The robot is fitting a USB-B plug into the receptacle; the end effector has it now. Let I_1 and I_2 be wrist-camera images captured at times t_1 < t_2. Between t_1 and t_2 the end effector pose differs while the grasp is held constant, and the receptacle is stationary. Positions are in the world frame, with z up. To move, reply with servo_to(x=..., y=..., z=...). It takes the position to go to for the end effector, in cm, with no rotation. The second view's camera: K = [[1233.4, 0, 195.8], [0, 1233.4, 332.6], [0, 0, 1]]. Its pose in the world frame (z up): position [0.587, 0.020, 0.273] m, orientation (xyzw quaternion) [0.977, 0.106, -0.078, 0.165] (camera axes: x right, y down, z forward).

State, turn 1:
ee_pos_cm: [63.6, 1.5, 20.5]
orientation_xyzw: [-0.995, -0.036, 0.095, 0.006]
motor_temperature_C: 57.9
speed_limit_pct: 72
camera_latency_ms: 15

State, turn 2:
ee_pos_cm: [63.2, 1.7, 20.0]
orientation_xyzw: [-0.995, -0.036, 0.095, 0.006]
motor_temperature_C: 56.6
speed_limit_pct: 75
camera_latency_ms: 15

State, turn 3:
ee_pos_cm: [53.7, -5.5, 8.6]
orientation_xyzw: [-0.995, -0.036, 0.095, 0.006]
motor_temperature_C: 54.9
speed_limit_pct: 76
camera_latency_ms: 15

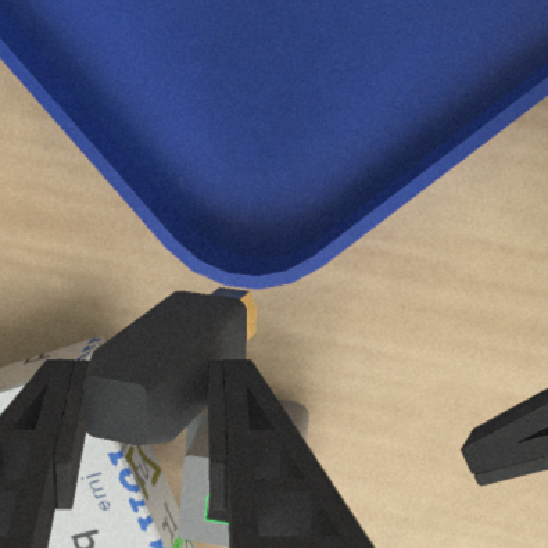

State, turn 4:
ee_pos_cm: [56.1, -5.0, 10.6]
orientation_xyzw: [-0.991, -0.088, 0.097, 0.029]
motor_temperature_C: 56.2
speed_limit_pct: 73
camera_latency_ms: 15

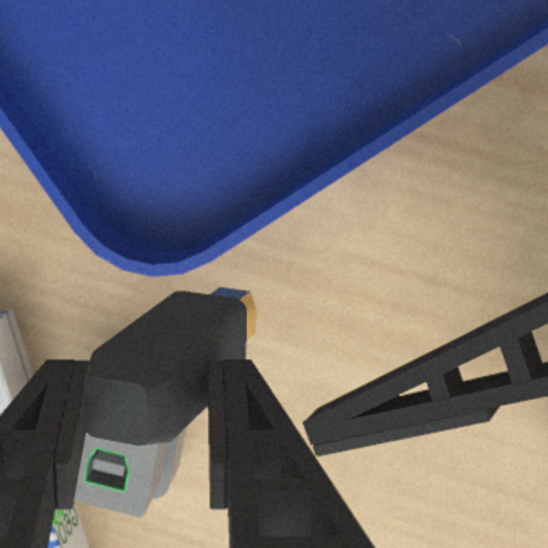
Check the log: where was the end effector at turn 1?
[63.6, 1.5, 20.5]
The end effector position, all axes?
[56.1, -5.0, 10.6]
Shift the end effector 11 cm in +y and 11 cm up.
servo_to(x=56.1, y=6.0, z=21.6)
